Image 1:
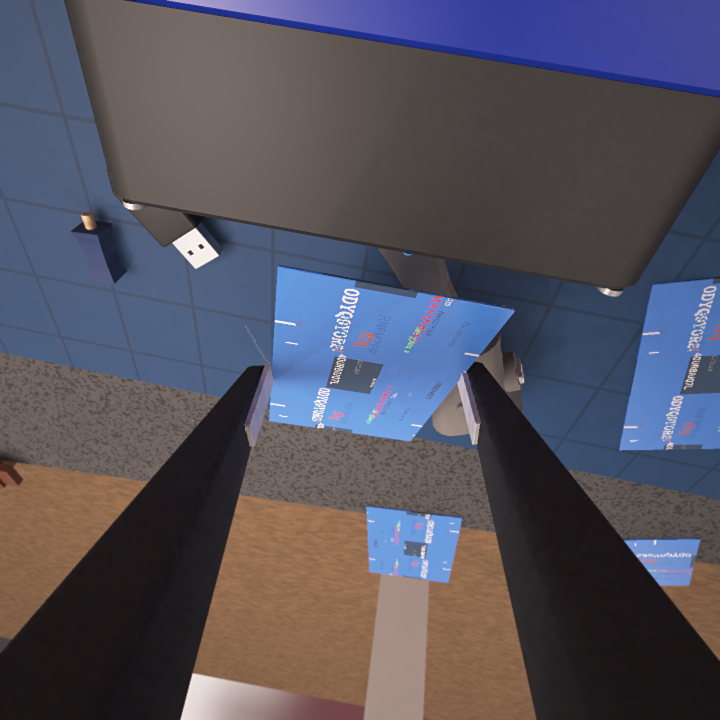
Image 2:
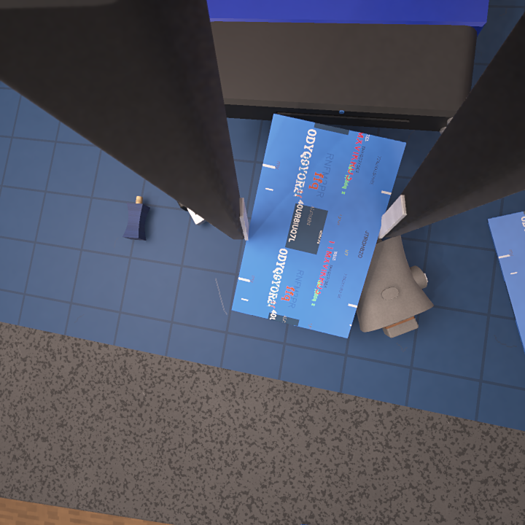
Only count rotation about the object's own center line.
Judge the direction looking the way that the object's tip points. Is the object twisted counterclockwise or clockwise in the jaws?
Counterclockwise
